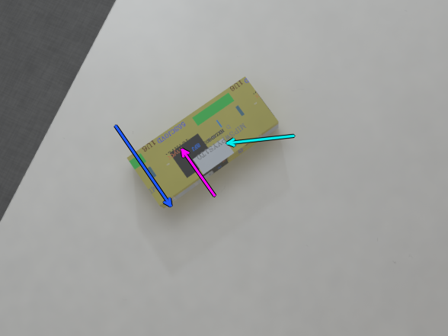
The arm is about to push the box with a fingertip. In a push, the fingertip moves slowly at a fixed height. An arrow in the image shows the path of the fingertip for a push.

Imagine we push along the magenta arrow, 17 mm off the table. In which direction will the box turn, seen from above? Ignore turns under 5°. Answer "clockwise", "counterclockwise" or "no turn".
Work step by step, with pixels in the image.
The push goes from (214, 195) to (182, 149).
In the image, it goes mostly up.
The center of mass is at (204, 142).
The push's line passes left of the center of mass.
Pushing up, left of the center of mass, turns it clockwise.
Answer: clockwise
